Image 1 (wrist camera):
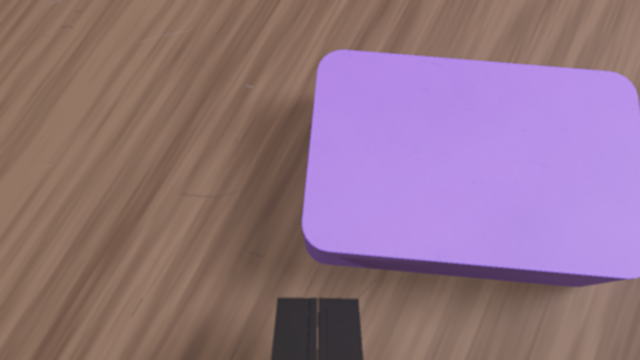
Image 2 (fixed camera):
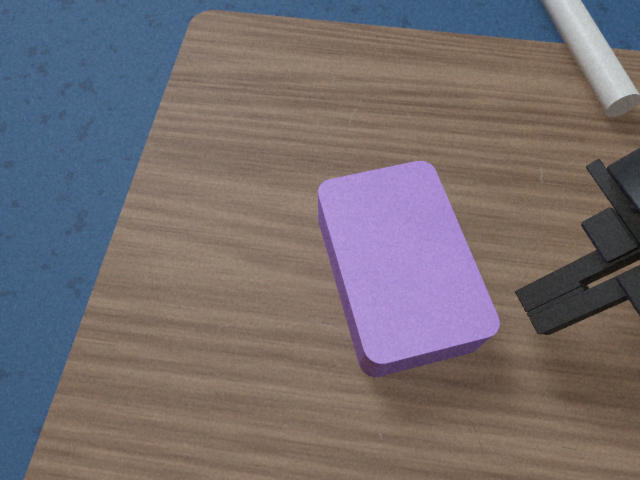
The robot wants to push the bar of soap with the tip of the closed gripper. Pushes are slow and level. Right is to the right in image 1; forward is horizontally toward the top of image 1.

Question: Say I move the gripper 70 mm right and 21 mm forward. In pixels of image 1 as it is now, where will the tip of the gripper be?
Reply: (580, 238)

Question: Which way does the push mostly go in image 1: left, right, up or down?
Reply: right

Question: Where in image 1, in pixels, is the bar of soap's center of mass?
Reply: (463, 171)

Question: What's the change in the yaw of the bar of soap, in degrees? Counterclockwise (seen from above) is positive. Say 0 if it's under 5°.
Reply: 14

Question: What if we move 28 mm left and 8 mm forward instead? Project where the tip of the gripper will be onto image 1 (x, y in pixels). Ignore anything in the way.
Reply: (209, 287)

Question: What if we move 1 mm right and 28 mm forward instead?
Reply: (322, 211)

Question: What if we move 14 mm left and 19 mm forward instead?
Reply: (266, 244)

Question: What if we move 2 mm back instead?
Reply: (319, 329)
